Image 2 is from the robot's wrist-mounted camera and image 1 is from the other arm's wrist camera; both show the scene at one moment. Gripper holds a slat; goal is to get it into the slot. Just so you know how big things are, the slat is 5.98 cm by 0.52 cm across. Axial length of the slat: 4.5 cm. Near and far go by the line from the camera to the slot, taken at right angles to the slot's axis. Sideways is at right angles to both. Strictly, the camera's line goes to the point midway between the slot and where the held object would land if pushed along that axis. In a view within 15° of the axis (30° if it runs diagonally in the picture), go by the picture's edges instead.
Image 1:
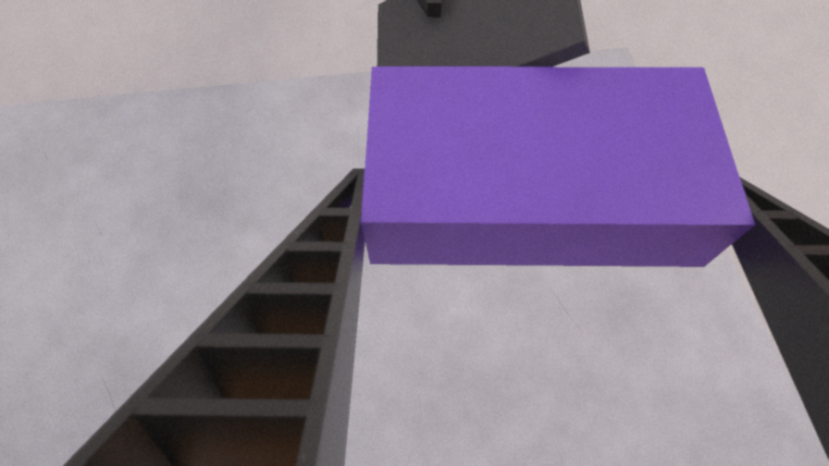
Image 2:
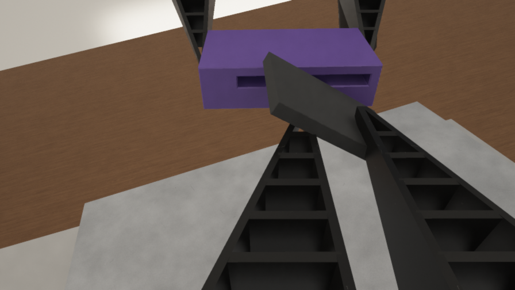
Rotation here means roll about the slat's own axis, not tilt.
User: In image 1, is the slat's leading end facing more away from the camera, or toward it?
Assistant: Toward

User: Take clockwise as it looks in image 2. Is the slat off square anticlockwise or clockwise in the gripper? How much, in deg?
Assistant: 31° clockwise

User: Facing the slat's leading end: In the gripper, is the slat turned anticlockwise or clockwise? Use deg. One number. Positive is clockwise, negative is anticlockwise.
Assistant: -31

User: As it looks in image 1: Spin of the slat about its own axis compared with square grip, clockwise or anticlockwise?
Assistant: Anticlockwise

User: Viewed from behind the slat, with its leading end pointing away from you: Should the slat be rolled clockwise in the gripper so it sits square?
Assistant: No
